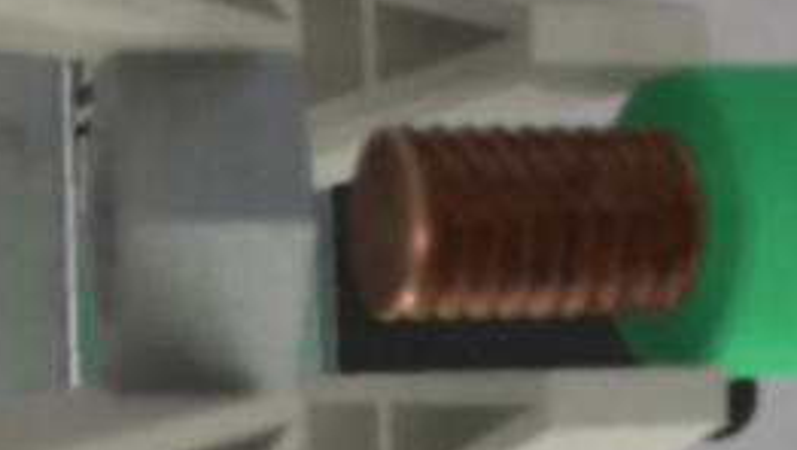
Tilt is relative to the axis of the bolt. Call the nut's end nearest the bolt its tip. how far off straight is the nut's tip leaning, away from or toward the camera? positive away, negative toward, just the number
-5°
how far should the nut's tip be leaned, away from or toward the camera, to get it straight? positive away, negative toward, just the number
+5°
